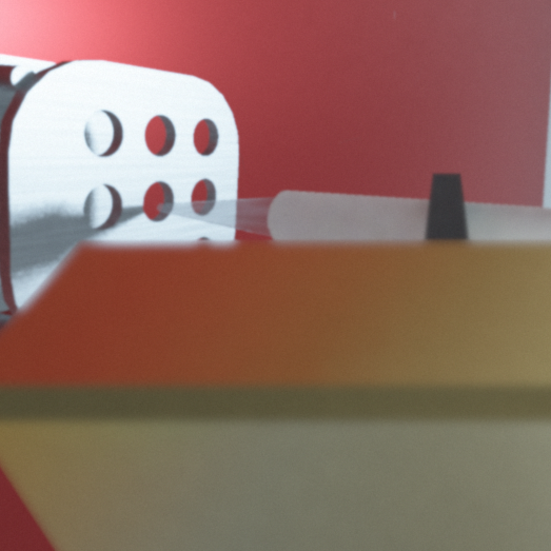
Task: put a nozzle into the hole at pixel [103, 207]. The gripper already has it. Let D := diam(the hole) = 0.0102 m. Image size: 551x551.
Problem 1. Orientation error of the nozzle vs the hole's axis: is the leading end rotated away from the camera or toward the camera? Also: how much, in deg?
away, 2°
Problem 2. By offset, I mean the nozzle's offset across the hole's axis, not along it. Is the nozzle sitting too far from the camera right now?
Yes
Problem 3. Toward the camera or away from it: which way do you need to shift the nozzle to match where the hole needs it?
Toward
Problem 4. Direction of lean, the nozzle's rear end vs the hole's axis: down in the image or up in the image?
up
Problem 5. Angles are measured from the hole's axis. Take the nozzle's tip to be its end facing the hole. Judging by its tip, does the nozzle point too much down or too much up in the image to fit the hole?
down
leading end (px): x=160, y=207
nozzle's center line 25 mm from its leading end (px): x=248, y=214
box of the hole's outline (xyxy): [83, 184, 122, 230]
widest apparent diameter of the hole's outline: 47 px
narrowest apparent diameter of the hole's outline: 39 px
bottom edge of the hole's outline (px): x=99, y=230
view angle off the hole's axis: 44°
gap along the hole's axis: 2.9 mm
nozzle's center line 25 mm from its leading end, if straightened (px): x=249, y=221
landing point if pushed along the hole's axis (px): x=150, y=206
